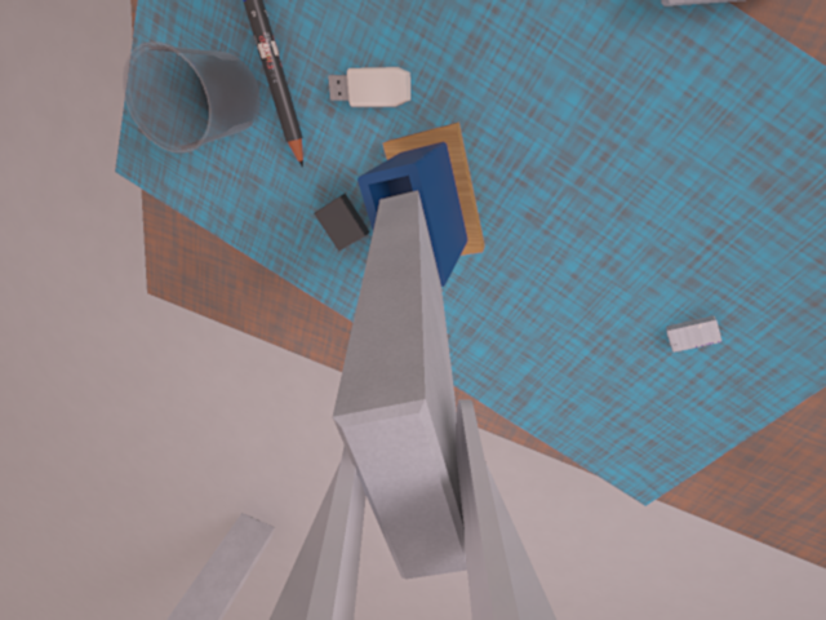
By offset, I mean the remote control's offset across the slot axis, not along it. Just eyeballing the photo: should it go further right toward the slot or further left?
It should go further left.
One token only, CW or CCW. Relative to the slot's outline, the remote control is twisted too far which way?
CW
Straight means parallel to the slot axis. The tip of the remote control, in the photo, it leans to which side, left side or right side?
left
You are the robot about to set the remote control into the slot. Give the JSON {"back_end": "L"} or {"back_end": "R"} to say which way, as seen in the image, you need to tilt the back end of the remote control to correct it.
{"back_end": "L"}
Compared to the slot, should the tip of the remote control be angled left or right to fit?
Right.
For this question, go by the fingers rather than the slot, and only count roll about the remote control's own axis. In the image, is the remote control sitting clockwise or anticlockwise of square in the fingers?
anticlockwise
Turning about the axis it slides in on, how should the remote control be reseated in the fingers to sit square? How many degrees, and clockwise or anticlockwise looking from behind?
14 degrees clockwise
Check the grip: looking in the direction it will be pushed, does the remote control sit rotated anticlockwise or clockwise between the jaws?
It sits rotated anticlockwise between the jaws.
